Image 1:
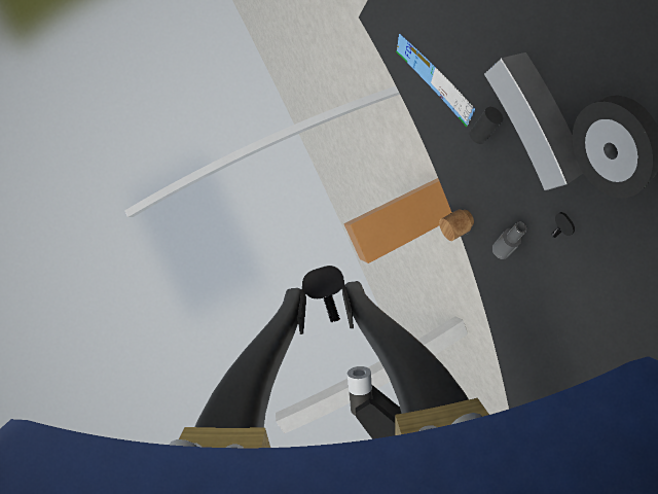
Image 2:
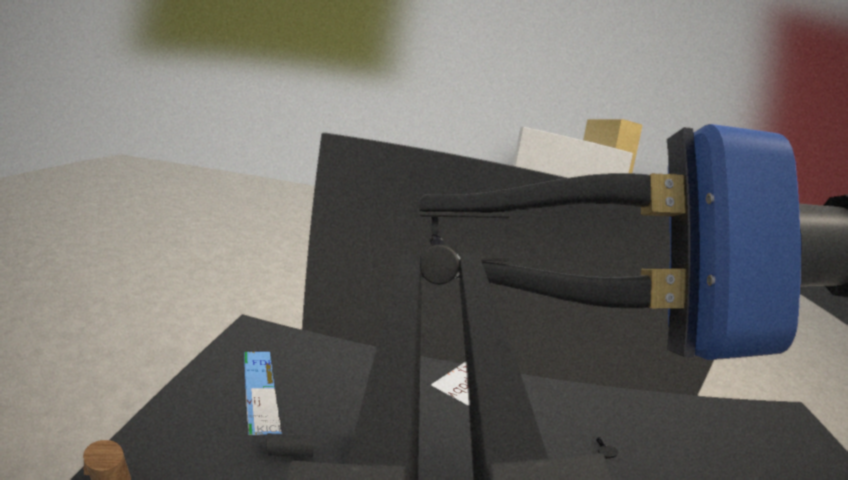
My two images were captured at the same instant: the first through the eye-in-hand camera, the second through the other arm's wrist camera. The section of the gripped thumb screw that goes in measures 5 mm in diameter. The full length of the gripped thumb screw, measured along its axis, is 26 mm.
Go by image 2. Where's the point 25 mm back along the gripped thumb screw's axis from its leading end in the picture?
(432, 235)

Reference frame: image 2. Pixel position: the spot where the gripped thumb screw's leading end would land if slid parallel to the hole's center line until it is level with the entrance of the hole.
(432, 239)

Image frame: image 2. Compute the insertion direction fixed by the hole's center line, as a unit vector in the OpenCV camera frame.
[-0.11, -0.06, -0.99]

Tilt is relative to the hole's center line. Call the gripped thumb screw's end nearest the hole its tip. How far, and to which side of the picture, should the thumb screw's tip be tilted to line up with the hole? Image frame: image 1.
11° to the left

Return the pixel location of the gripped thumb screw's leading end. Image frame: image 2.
(438, 243)

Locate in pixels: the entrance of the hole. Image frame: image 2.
(444, 265)

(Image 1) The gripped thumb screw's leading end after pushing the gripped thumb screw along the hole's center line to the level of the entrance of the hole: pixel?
(340, 369)

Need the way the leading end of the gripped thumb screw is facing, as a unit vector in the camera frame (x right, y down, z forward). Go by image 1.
[0.30, 0.96, -0.01]

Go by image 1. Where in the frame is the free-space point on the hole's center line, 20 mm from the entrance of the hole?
(356, 335)

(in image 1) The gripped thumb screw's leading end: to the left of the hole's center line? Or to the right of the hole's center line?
left

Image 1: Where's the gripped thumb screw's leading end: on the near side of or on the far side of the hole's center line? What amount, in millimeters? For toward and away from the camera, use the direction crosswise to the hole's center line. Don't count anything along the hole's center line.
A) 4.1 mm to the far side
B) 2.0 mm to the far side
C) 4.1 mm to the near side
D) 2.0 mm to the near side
A

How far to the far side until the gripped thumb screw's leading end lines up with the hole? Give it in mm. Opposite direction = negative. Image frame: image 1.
-4.1

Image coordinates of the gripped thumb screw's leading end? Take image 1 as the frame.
(335, 320)

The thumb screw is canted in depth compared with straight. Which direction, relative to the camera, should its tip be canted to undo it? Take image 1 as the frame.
Away from the camera

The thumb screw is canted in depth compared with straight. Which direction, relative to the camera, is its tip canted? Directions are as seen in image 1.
Toward the camera

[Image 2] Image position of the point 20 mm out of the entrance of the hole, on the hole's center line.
(447, 265)

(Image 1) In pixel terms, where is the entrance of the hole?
(359, 372)
